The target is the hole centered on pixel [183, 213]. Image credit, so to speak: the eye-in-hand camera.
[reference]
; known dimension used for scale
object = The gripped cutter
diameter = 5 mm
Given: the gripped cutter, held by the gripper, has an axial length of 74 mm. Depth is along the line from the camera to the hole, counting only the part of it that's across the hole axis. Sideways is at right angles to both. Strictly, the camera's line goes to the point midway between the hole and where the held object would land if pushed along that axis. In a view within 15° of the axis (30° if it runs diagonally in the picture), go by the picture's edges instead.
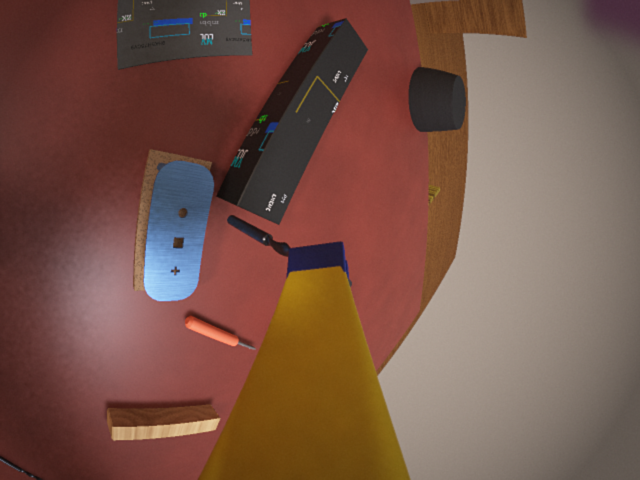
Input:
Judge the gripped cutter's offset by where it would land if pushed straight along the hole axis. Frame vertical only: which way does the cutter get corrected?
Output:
Toward the bottom

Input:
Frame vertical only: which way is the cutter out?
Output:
Toward the top

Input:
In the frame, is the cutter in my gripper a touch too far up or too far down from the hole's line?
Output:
up

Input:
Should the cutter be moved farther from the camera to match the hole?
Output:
No
